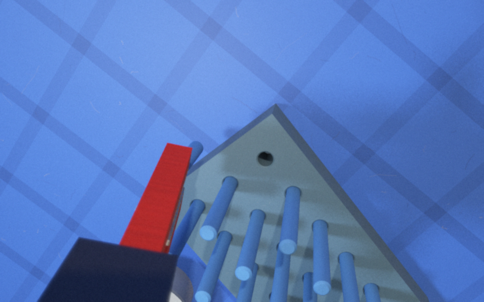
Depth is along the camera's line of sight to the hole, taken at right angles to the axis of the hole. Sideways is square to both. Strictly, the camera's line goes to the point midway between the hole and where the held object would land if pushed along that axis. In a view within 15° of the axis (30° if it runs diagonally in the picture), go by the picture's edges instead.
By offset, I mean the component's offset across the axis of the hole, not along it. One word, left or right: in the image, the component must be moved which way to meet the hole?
right
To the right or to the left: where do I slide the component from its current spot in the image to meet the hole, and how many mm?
To the right, 30 mm
